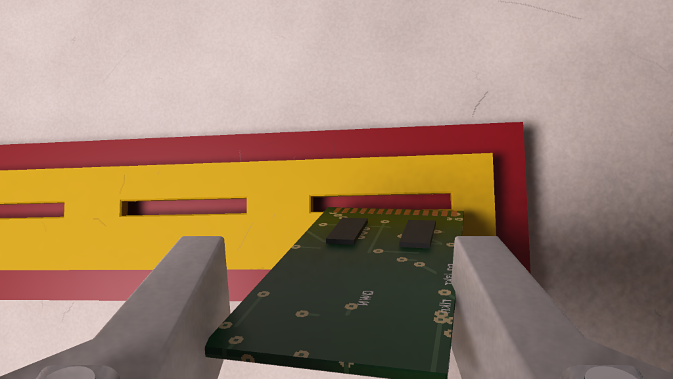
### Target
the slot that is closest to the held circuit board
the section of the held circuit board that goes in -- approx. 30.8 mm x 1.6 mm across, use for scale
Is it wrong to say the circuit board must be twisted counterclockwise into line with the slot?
No
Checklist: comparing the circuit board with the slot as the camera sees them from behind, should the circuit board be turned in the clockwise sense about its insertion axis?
No
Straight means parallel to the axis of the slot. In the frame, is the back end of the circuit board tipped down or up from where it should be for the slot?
down
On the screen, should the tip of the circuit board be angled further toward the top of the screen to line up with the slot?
No
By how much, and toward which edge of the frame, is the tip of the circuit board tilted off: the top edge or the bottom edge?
21° toward the top edge
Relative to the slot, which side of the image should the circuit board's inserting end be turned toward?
Left
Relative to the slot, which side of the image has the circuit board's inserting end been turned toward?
Right
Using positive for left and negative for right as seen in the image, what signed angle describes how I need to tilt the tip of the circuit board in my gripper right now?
7°
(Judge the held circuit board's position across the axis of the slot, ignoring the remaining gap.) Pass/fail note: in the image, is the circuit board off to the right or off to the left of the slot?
Off to the right
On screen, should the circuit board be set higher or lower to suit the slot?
higher
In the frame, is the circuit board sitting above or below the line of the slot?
Below
